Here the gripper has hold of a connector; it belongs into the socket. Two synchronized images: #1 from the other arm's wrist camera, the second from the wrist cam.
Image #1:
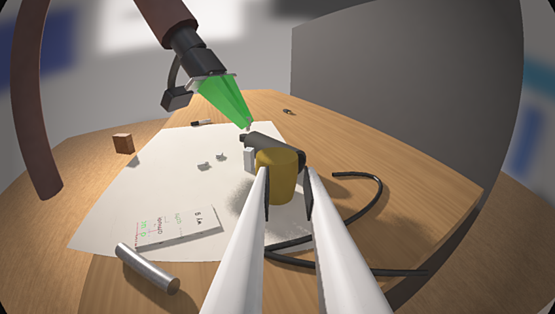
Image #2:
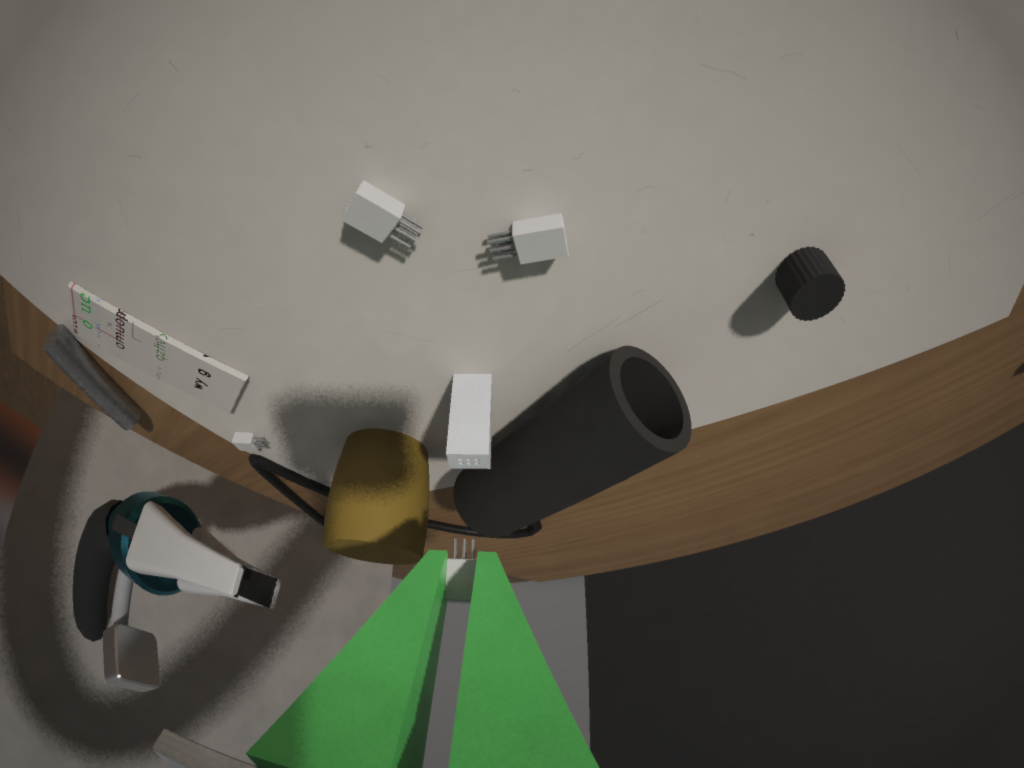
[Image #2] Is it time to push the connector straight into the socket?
Yes. It's lined up and straight, so push it straight in.
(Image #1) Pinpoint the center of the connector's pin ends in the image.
(247, 131)
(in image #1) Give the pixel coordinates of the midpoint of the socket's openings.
(248, 149)
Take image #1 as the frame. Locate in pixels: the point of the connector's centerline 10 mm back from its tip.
(247, 123)
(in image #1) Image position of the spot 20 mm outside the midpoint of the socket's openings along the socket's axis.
(248, 135)
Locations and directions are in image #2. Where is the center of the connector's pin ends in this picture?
(464, 540)
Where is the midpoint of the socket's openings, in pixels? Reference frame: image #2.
(468, 461)
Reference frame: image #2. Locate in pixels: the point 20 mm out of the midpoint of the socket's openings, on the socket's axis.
(465, 522)
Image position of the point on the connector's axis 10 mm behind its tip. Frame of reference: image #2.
(463, 573)
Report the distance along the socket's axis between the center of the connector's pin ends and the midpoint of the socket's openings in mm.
25.5 mm
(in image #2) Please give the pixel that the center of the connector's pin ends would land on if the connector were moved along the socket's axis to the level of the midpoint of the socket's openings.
(468, 461)
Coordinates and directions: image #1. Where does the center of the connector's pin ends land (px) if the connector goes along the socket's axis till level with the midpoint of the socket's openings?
(248, 149)
